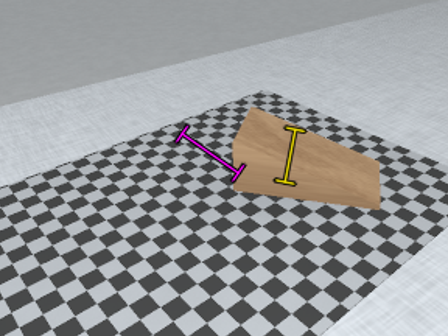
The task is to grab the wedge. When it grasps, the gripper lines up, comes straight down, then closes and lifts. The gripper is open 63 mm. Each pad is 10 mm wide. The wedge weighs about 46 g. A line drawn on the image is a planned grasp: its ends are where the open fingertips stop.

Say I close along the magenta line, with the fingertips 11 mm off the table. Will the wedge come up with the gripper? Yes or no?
No
